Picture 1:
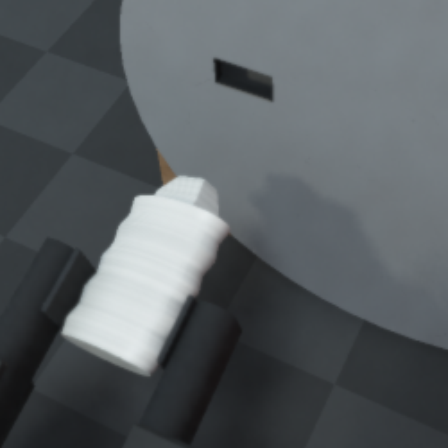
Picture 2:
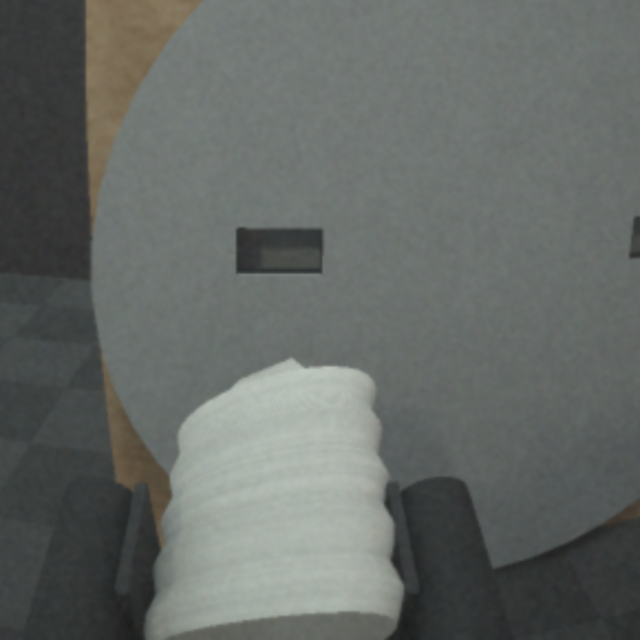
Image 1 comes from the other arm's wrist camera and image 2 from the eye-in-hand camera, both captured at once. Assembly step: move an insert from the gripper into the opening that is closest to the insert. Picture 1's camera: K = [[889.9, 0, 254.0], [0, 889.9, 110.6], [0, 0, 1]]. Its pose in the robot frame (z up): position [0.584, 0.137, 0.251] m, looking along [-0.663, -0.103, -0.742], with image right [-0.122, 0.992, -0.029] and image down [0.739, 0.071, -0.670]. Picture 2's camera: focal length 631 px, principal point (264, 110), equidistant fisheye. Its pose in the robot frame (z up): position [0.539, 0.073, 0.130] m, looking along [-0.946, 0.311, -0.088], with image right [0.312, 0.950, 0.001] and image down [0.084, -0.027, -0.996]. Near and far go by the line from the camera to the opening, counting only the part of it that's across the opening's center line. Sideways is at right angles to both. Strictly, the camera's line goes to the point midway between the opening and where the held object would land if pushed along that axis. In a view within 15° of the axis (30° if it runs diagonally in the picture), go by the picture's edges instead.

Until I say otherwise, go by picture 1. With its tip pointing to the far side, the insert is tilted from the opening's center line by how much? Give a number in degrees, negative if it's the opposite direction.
-13
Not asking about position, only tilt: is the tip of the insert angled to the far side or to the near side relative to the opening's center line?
near side
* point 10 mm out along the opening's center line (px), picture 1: (224, 107)
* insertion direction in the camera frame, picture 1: [0.44, -0.67, 0.59]
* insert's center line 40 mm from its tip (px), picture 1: (116, 332)
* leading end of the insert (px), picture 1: (198, 183)
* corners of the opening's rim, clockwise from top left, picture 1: (214, 58), (271, 77), (272, 102), (216, 83)
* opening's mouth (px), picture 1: (243, 80)
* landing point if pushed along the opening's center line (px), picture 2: (274, 318)
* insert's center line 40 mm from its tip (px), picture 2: (266, 607)
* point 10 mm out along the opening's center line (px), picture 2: (279, 269)
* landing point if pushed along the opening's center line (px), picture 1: (242, 116)
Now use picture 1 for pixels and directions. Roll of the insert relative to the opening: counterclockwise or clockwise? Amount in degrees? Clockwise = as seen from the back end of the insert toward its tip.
counterclockwise, 31°
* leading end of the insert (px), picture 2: (274, 379)
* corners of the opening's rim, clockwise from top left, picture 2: (237, 229), (322, 229), (320, 273), (237, 273)
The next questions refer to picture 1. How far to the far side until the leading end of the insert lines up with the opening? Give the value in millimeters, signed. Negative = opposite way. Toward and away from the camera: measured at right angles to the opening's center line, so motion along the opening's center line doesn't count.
-12.8
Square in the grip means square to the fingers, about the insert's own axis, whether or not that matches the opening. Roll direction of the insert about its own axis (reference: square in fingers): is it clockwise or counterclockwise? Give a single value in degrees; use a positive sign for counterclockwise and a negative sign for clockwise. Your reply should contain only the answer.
+31
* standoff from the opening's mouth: 24.1 mm
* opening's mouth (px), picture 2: (279, 251)
